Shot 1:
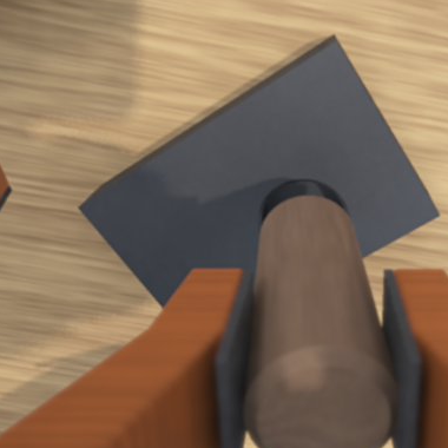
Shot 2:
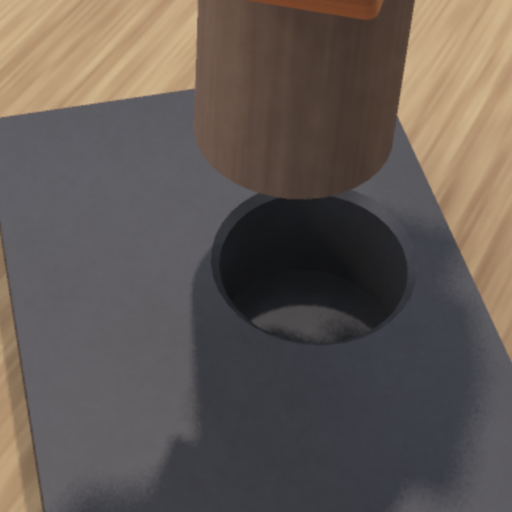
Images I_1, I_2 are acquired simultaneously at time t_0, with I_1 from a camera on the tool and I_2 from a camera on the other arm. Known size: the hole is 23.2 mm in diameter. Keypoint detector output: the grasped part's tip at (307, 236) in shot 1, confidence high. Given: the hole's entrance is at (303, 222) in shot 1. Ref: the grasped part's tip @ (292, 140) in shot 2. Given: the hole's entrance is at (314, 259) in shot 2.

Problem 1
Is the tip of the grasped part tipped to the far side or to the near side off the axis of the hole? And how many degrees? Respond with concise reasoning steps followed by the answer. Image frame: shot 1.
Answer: Tip at (307, 236)
50 mm back along its center line: (319, 368)
If it were straight, that would be at (301, 370)
The difference has a component of 1.8 px to the near side
At about 5.15 px/mm, that's 1.8 / 5.15 = 0.3 mm
Its back end leans asin(0.3 / 50) = 0° that way
So: 0°

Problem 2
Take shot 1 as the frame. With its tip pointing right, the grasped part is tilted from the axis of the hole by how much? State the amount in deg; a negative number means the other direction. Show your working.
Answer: Tip at (307, 236)
50 mm back along its center line: (319, 368)
If it were straight, that would be at (301, 370)
The difference has a component of 17.4 px right
At about 6.26 px/mm, that's 17.4 / 6.26 = 2.8 mm
Its back end leans asin(2.8 / 50) = 3° that way, so its tip points left
So: -3

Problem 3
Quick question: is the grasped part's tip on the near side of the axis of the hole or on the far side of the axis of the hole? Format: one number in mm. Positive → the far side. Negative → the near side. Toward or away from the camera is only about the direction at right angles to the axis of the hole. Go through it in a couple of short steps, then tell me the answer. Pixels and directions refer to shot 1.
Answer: Shot 1: tip at (307, 236), hole at (303, 222)
Shot 2: tip at (292, 140), hole at (314, 259)
Let g be the gap along the axis, d the offset away from shot 1's camera, and s the offset to the right in shot 1
s ≈ 1.1 mm
In shot 1 it looks 3.3 mm out along the axis: 0.4 g + 0.92 d - 0.01 s = 3.3
In shot 2 it looks 13.1 mm out along the axis: 0.64 g - 0.19 d + 0.75 s = 13.1
Solving: g = 17.9 mm, d = -4.2 mm
So: -4.2

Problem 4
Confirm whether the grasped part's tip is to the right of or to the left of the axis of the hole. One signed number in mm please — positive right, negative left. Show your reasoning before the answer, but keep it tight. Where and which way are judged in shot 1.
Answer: Tip at (307, 236), hole at (303, 222)
Gap along the axis ≈ 18.1 mm
Pushed straight in, it lands at (308, 208)
Its miss has a component of 4.1 px right
Scale that way ≈ 3.68 px/mm
Offset = 4.1 / 3.68 = 1.1 mm
So: 1.1
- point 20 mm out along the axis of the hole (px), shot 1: (301, 256)
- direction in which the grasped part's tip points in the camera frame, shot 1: [-0.06, -0.36, 0.93]
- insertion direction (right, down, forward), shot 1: [0.00, -0.37, 0.93]
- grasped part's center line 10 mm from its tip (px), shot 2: (299, 73)
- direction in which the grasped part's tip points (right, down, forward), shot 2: [-0.07, 0.78, 0.62]
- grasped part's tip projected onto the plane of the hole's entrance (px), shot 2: (284, 242)
